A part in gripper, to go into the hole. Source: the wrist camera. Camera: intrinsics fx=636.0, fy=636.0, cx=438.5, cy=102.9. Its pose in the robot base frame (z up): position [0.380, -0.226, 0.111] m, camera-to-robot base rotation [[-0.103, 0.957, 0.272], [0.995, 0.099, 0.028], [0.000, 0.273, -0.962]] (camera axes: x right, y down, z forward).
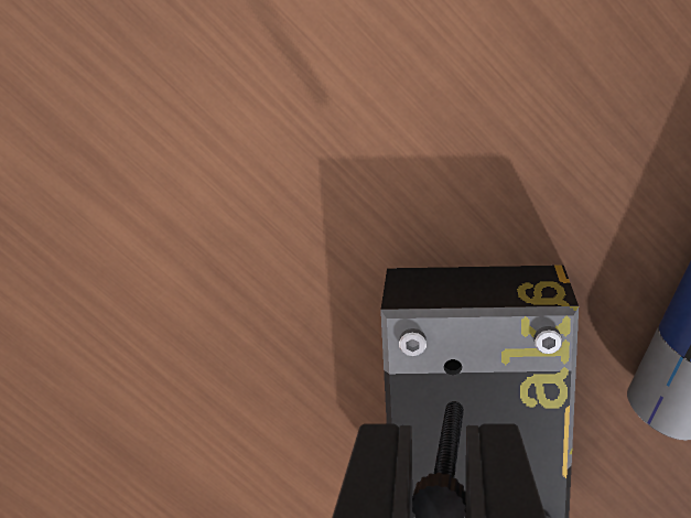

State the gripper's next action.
Tilt the part's rear end 7.6 degrees right and 3.6 degrees away from the camera, pivoting on its tip. Shift the part 0.0016 m away from the camera. Then slide it straight in.
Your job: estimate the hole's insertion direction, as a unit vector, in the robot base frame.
[0.00, 0.00, -1.00]
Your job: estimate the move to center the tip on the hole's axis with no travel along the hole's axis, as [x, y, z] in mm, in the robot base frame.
[1.6, 0.1, 0.0]
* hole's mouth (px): (452, 367)
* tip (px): (454, 408)
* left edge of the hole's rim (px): (443, 367)
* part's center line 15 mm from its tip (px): (442, 483)
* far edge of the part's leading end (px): (454, 416)
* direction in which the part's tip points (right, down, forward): [0.13, -0.21, 0.97]
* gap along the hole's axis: 0.0119 m
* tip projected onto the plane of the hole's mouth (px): (453, 359)
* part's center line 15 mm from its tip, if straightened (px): (457, 489)
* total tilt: 8.4 degrees
